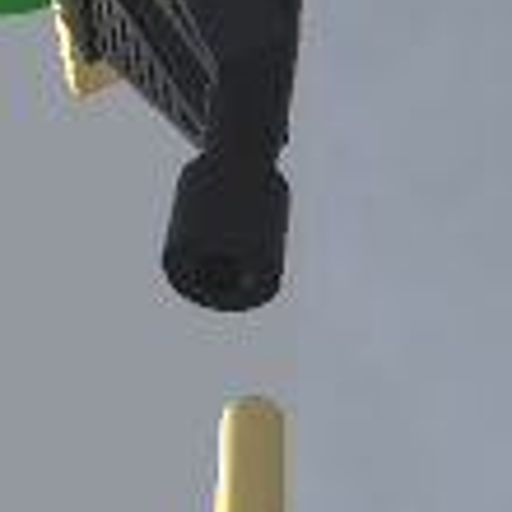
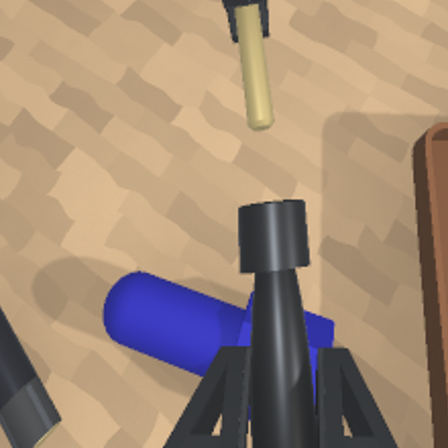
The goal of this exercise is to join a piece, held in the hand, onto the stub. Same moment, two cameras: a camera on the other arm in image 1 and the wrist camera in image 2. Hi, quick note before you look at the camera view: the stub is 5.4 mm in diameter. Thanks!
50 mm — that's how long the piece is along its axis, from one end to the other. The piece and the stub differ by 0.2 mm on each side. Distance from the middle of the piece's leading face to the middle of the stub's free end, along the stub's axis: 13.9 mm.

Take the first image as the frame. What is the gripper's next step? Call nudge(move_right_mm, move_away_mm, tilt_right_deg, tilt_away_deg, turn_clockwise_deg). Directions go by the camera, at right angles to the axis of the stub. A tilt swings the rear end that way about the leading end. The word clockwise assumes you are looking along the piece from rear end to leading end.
nudge(3.8, -0.2, -4, 5, 0)
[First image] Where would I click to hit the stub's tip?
[253, 409]
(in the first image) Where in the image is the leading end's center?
[220, 274]
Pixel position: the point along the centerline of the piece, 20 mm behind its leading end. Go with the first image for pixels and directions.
[246, 114]
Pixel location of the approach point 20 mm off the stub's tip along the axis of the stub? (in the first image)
[262, 224]
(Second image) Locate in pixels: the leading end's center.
[271, 203]
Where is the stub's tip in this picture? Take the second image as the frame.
[261, 128]
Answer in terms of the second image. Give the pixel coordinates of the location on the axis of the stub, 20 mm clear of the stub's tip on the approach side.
[277, 246]
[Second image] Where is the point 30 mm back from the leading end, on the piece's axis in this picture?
[284, 437]
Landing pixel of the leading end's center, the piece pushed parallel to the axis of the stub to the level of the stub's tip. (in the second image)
[261, 122]
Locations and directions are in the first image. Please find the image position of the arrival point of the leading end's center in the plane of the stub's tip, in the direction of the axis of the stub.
[210, 407]
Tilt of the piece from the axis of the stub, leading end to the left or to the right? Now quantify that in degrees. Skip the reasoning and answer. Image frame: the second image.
right, 5°
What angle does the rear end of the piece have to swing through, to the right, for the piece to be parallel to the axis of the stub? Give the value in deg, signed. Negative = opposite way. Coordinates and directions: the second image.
5
